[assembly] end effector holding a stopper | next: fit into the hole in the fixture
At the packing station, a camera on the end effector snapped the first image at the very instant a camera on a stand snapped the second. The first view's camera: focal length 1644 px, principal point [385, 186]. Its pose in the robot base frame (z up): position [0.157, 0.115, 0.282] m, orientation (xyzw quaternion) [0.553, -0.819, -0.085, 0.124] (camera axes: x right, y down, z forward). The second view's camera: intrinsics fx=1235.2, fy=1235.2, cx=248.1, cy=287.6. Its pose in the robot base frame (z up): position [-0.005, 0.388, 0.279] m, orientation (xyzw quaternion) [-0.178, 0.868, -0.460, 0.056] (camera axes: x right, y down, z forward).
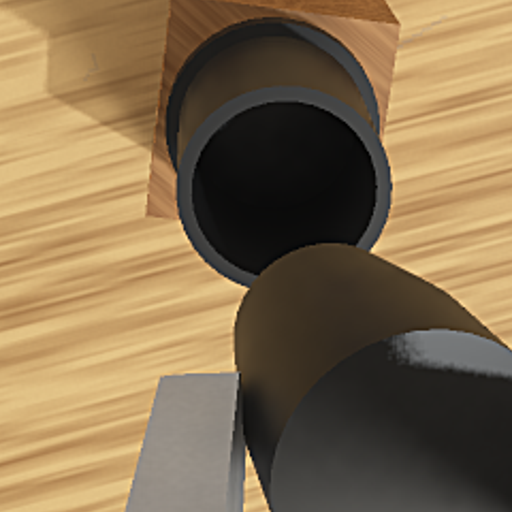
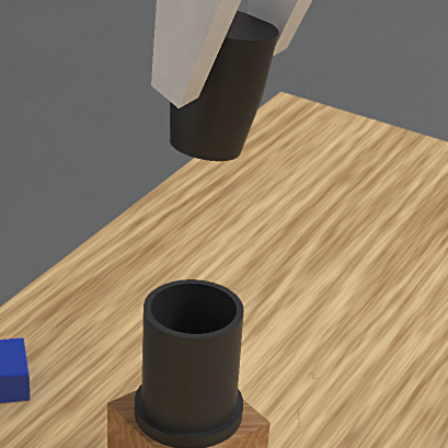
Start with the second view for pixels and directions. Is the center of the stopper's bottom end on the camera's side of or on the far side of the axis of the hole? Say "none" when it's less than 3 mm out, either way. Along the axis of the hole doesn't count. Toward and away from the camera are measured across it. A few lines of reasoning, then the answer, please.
The second view: leading end at [205, 146], hole at [193, 308]
The first view: leading end at [323, 330], hole at [284, 191]
Let g be the gap along the axis, d the offset away from the second view's camera, and s the offset to the right in the second view
s ≈ 0.9 mm
In the second view it looks 41.6 mm out along the axis: 0.81 g + 0.59 d = 41.6
In the first view it looks 1.4 mm across the axis (right is positive): 0.83 d + 0.56 s = 1.4
Solving: g = 50.6 mm, d = 1.1 mm
So: none
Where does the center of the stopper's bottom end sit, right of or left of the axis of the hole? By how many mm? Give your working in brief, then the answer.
Leading end at [205, 146], hole at [193, 308]
Gap along the axis ≈ 50.6 mm
Pushed straight in, it lands at [197, 305]
Its miss has a component of 3.3 px right
Scale that way ≈ 3.58 px/mm
Offset = 3.3 / 3.58 = 0.9 mm
So: right, 0.9 mm
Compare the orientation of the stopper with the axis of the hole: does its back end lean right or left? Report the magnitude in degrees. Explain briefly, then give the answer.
Leading end at [205, 146]
20 mm back along its center line: [219, 72]
If it were straight, that would be at [209, 74]
The difference has a component of 9.9 px right
At about 4.03 px/mm, that's 9.9 / 4.03 = 2.5 mm
Its back end leans asin(2.5 / 20) = 7° that way, so its leading end points left
So: right, 7 degrees
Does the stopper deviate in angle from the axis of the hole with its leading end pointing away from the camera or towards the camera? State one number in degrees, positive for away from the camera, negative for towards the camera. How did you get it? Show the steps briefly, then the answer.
If it were straight, the stopper would be seen about 62° from end-on
It's seen about 69° from end-on
Its back end leans 69 - 62 = 7° away from the camera, so its leading end points towards the camera
So: -7
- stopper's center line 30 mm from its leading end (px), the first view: [410, 458]
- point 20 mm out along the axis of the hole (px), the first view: [293, 238]
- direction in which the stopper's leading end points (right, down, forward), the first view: [-0.28, -0.28, 0.92]
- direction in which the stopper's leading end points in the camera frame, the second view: [-0.19, 0.87, 0.46]
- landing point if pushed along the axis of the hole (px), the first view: [295, 190]
